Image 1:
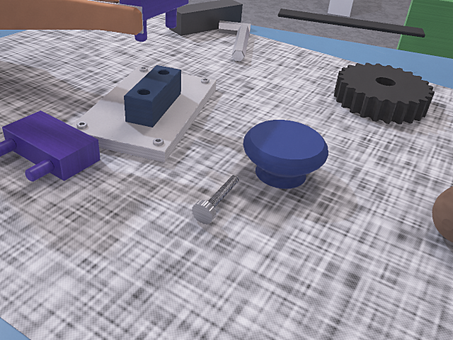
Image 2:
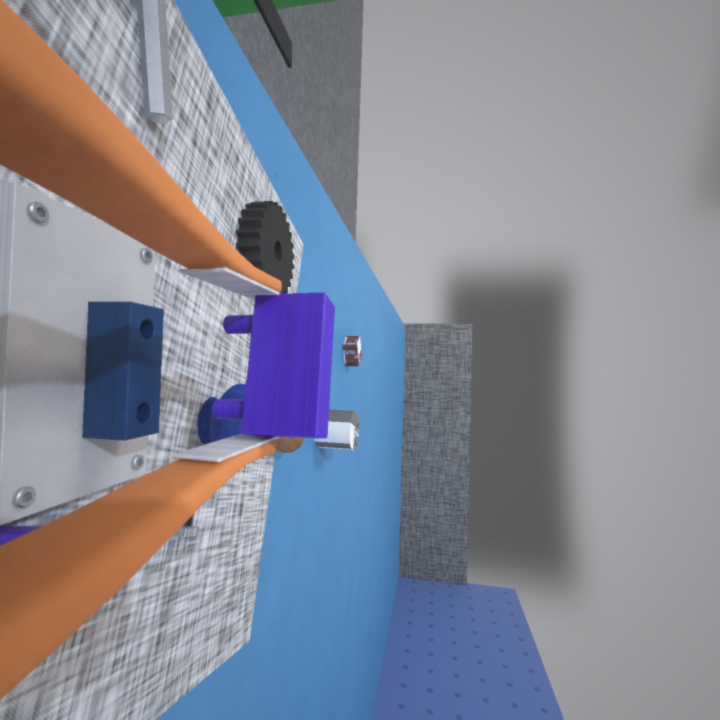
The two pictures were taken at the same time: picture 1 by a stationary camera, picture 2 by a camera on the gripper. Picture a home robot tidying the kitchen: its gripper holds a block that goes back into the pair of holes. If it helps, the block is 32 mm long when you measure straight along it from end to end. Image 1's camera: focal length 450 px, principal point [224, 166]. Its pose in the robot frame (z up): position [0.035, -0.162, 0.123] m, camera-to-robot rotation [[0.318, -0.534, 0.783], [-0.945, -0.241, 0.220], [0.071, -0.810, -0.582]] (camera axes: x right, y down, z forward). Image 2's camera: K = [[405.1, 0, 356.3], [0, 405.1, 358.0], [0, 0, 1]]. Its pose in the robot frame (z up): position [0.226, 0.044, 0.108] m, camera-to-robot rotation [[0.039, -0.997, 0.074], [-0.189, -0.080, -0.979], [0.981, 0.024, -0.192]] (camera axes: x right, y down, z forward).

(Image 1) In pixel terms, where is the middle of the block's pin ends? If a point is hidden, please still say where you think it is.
[156, 33]
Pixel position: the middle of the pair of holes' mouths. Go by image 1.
[154, 81]
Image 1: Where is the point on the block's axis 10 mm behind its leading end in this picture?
[156, 12]
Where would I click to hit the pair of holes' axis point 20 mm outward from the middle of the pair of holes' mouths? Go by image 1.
[153, 43]
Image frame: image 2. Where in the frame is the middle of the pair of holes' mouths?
[146, 370]
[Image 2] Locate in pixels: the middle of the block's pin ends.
[221, 365]
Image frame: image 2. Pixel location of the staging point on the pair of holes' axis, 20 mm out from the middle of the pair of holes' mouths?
[205, 372]
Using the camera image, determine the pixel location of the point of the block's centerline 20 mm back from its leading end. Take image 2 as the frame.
[285, 365]
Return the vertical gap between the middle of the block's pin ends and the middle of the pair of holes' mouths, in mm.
24.6 mm
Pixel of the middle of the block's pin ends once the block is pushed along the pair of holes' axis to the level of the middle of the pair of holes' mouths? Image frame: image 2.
[148, 363]
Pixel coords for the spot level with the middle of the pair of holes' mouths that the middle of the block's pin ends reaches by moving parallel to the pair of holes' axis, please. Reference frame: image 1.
[157, 79]
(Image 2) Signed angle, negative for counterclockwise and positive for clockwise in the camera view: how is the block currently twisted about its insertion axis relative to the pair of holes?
12°
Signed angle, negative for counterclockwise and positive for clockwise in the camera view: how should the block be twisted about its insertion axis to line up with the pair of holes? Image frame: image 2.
-12°
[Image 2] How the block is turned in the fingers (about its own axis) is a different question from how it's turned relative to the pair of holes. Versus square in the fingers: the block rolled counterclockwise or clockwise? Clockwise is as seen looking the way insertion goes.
clockwise
